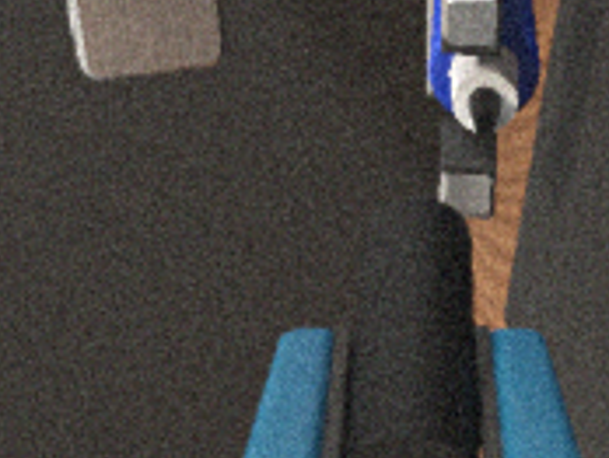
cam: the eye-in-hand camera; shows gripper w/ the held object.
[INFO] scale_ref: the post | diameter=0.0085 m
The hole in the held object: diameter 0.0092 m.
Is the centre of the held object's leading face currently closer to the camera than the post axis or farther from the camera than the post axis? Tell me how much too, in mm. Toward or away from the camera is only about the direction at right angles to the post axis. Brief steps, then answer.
Leading end at (418, 242), post at (485, 124)
Gap along the axis ≈ 2.7 mm
Pushed straight on, it lands at (419, 231)
Its miss has a component of 108.7 px farther from the camera
Scale that way ≈ 7.63 px/mm
Offset = 108.7 / 7.63 = 14.2 mm
Final answer: farther, 14.2 mm

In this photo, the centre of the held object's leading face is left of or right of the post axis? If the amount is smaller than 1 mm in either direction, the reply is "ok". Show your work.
Leading end at (418, 242), post at (485, 124)
Gap along the axis ≈ 2.7 mm
Pushed straight on, it lands at (419, 231)
Its miss has a component of 62.4 px left
Scale that way ≈ 8.54 px/mm
Offset = 62.4 / 8.54 = 7.3 mm
Final answer: left

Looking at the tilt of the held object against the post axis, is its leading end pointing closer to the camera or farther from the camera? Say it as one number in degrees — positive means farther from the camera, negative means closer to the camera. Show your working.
If it were straight, the held object would be seen about 30° from end-on
It's seen about 31° from end-on
Its back end leans 31 - 30 = 1° farther from the camera, so its leading end points closer to the camera
Final answer: -1

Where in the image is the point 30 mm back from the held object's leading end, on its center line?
(412, 399)

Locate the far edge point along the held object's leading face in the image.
(417, 287)

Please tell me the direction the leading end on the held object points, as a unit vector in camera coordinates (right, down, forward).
[0.03, -0.55, 0.84]
